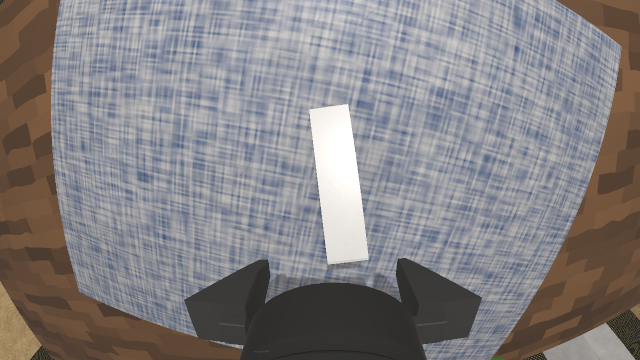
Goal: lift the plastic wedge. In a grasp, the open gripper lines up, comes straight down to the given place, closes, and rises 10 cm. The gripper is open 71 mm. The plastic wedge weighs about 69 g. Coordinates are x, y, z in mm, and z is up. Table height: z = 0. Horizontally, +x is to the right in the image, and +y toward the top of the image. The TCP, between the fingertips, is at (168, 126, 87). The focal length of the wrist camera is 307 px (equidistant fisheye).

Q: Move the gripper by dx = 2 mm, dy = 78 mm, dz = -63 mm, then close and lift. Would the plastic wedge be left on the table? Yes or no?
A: Yes

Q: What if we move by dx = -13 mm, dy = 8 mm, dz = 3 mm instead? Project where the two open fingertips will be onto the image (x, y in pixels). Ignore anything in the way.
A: (244, 257) and (376, 258)

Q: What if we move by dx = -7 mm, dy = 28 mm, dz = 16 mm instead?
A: (245, 239) and (395, 238)

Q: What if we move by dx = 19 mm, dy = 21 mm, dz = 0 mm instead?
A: (302, 236) and (434, 233)

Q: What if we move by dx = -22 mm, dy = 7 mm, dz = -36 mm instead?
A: (246, 226) and (354, 226)
